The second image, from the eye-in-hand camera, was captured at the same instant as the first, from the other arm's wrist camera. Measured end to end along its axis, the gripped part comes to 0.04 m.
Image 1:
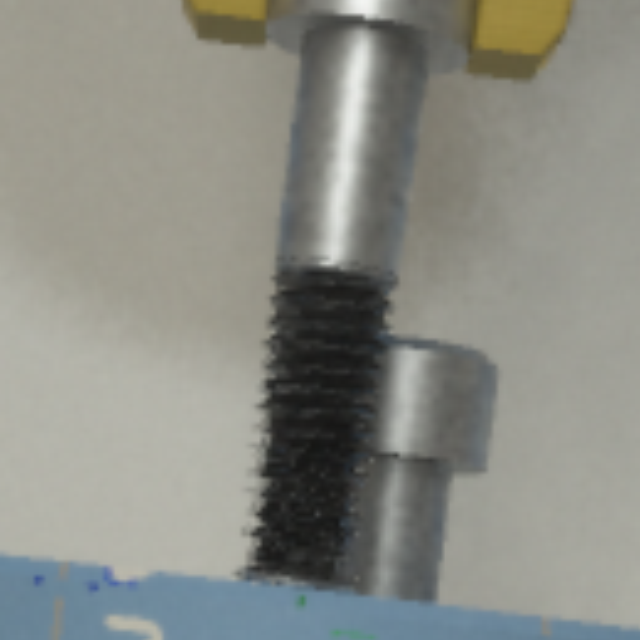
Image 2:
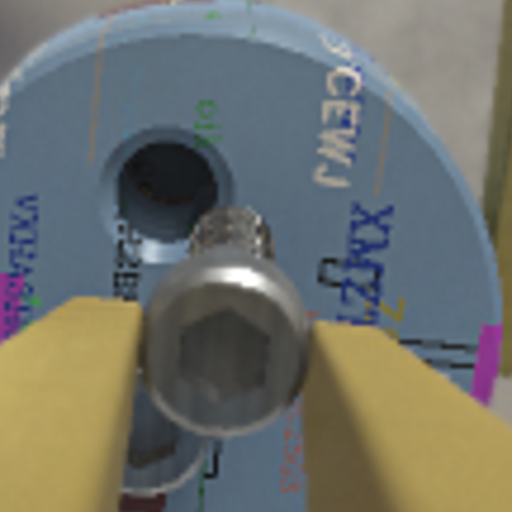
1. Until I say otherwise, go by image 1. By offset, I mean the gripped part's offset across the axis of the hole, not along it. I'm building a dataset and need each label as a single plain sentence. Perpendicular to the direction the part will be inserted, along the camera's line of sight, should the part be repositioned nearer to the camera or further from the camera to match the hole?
It should be repositioned nearer to the camera.
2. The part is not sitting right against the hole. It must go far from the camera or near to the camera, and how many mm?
Near to the camera, by 3.7 mm.
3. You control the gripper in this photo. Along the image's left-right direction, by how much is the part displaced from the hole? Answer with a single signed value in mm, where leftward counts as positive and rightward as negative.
+6.6 mm
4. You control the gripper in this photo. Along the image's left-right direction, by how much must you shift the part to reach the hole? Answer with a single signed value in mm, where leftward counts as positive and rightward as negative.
-6.6 mm
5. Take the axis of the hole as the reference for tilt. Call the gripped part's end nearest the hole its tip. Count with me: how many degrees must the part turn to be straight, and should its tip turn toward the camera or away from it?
2 degrees, toward the camera.
